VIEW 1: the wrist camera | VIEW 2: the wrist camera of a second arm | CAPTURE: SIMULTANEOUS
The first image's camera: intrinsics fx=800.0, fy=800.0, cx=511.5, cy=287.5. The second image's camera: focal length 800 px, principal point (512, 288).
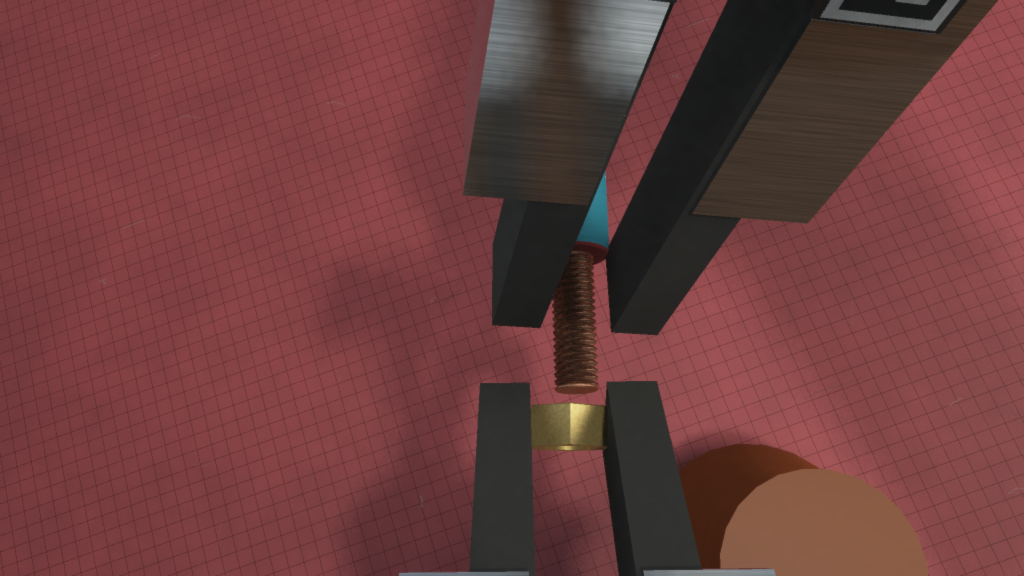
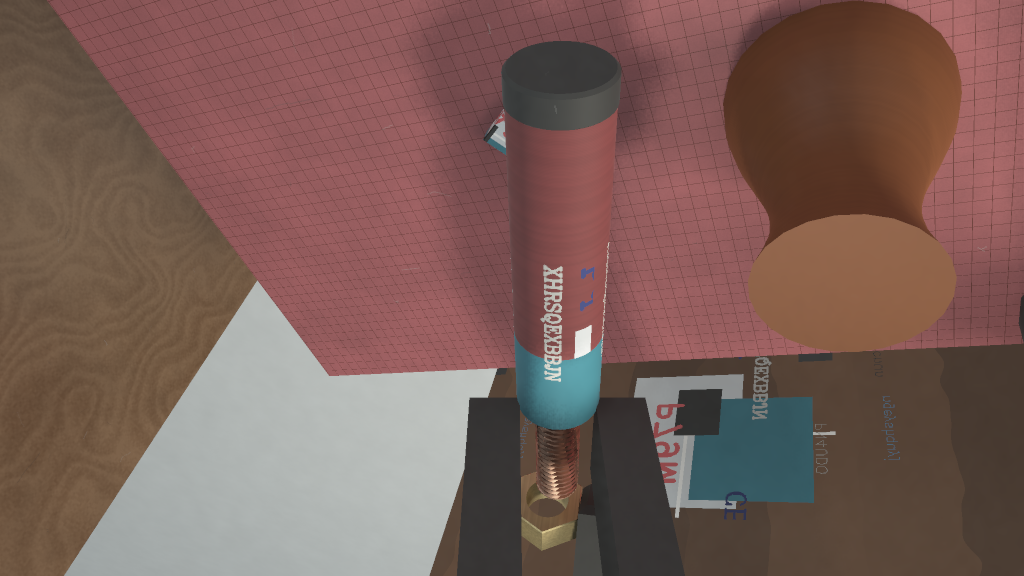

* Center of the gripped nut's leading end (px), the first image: (568, 407)
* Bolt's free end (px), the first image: (576, 390)
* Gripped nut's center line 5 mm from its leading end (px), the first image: (568, 431)
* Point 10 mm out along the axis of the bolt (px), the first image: (578, 436)
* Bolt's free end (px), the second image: (557, 482)
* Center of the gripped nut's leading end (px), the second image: (547, 498)
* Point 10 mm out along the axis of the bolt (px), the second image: (556, 506)
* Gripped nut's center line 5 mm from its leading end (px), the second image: (547, 509)
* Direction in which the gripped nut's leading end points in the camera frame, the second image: [-0.02, -0.71, -0.70]
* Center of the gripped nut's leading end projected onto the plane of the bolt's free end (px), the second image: (547, 488)
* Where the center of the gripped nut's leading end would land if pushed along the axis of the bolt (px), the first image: (567, 389)
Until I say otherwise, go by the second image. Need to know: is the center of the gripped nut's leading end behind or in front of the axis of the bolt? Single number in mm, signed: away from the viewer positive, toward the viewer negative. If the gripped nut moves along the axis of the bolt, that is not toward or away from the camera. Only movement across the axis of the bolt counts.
-1.6
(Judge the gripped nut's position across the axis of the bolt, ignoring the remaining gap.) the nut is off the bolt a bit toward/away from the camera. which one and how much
toward, 1.6 mm
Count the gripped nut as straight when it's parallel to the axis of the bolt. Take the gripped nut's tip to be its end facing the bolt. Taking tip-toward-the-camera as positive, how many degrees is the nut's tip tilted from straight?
2 degrees
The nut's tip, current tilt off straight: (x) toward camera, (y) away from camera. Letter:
x
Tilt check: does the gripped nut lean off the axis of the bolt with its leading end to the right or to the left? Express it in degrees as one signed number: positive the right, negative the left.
1
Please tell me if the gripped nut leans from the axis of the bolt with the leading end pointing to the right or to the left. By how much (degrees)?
Right, 1°
